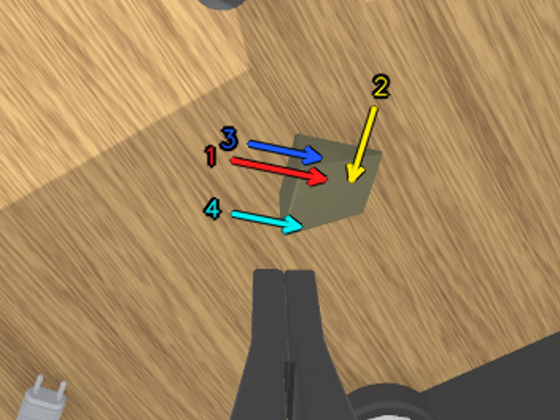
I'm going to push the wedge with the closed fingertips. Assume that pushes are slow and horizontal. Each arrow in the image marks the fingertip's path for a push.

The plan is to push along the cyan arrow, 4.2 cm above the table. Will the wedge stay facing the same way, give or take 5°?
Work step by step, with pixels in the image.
The push goes from [233, 213] to [298, 226].
In the image, it goes mostly right.
The center of mass is at [319, 182]. Projected to the push's height, it's at [323, 202].
The push's line passes below the center of mass.
Pushing right, below the center of mass, turns it counterclockwise.
Answer: No
